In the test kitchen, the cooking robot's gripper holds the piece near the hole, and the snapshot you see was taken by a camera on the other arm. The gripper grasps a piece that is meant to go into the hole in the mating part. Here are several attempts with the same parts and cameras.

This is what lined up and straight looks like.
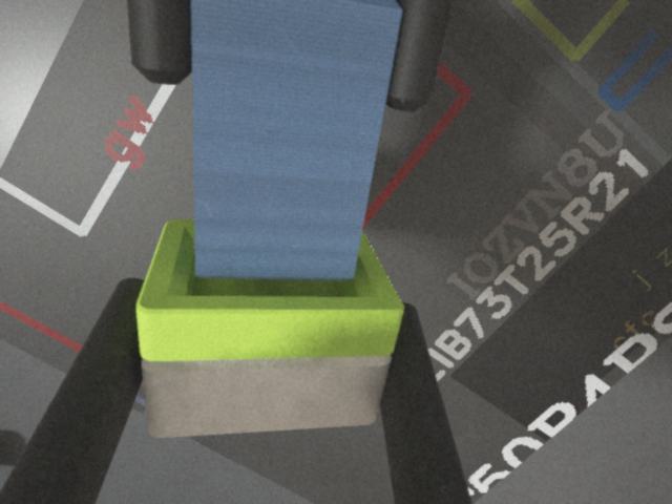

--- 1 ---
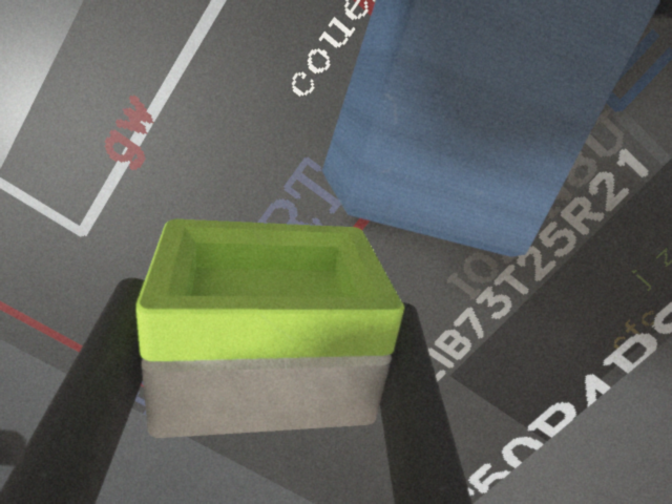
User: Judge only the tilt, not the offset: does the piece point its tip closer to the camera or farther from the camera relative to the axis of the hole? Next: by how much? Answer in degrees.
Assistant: Closer, 6°
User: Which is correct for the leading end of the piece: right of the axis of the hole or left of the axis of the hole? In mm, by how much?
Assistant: Right, 17.8 mm
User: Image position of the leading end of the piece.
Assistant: [415, 217]
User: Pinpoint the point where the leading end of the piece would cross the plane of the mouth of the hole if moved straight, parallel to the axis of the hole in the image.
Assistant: [391, 313]

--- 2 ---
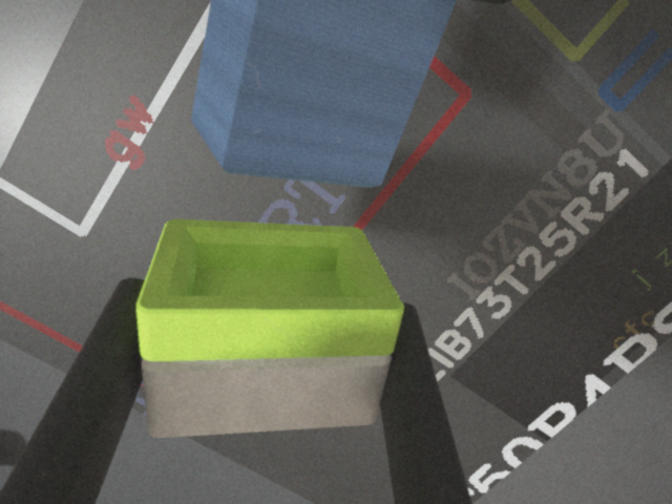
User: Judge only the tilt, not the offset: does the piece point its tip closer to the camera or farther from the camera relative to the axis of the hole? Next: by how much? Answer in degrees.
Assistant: Farther, 3°
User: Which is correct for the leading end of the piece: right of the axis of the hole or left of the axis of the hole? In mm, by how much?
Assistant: Right, 0.6 mm
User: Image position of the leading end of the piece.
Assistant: [286, 160]
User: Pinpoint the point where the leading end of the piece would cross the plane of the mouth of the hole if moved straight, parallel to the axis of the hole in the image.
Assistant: [277, 267]

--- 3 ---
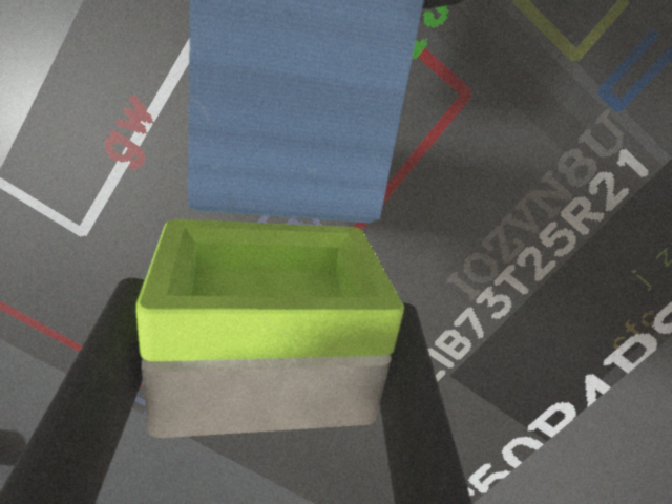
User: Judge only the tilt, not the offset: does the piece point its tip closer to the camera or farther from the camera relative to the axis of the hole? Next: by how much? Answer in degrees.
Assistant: Closer, 4°
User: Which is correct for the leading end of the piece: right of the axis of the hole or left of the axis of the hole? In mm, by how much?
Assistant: Right, 0.5 mm
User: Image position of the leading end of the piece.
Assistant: [282, 200]
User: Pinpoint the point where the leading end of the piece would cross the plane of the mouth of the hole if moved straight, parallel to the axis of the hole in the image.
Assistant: [275, 280]

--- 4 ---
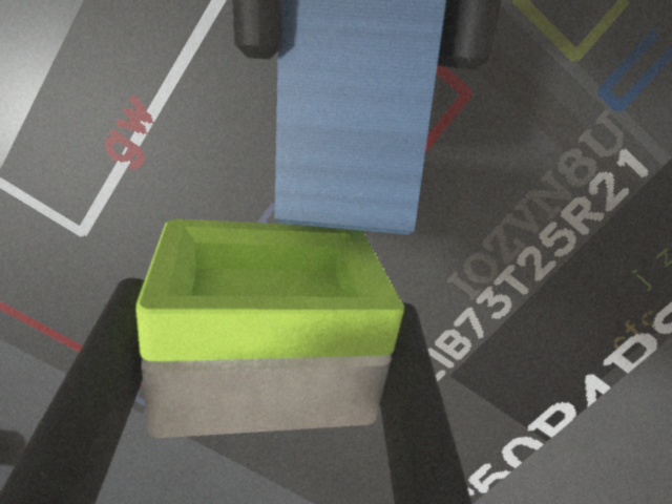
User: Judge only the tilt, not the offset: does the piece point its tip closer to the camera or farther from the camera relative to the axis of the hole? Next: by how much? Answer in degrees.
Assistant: Closer, 8°
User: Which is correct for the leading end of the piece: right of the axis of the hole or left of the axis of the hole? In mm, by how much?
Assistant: Right, 10.8 mm
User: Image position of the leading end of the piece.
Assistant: [346, 218]
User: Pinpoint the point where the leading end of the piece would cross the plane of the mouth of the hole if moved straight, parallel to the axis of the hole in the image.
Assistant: [342, 239]

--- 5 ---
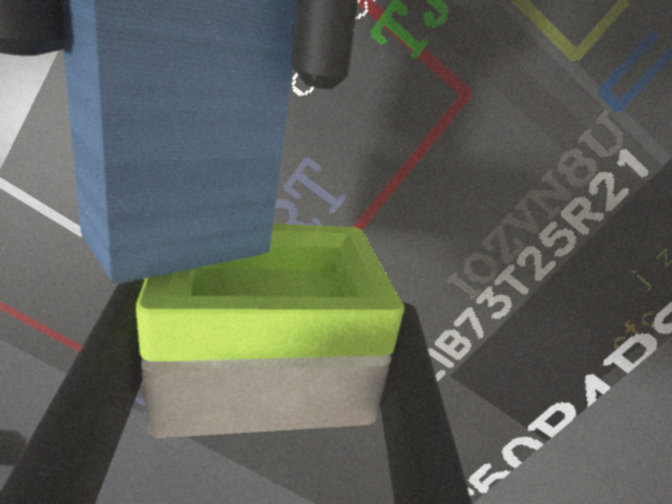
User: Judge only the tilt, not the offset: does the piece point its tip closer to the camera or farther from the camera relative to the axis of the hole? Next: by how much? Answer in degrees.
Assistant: 0°
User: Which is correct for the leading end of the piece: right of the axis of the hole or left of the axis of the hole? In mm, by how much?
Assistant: Left, 13.8 mm
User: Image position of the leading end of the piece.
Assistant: [178, 247]
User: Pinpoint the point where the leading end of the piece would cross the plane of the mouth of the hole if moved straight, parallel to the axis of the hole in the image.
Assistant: [179, 257]

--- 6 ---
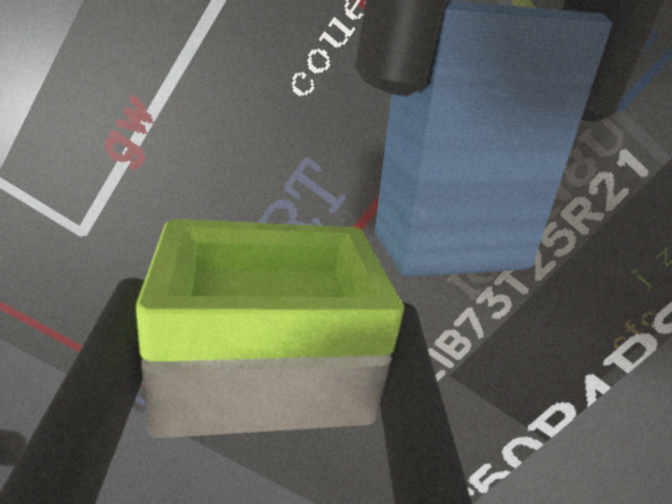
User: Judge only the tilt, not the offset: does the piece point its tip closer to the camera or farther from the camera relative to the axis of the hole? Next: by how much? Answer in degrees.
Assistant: Farther, 2°
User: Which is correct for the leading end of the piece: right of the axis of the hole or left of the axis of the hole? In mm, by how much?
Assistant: Right, 27.2 mm
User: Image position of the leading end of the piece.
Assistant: [448, 254]
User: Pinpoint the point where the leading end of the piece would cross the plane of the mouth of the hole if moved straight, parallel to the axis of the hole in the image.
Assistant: [445, 263]

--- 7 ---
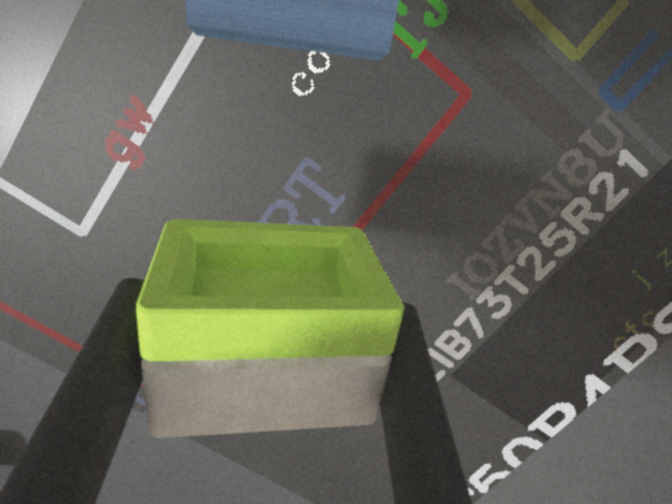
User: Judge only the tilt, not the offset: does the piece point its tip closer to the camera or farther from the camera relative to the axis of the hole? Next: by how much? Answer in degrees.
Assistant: 0°
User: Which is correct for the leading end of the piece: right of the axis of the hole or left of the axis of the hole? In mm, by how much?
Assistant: Left, 0.6 mm
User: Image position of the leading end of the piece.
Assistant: [286, 45]
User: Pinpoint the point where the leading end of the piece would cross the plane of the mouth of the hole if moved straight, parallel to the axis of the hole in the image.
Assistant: [270, 258]
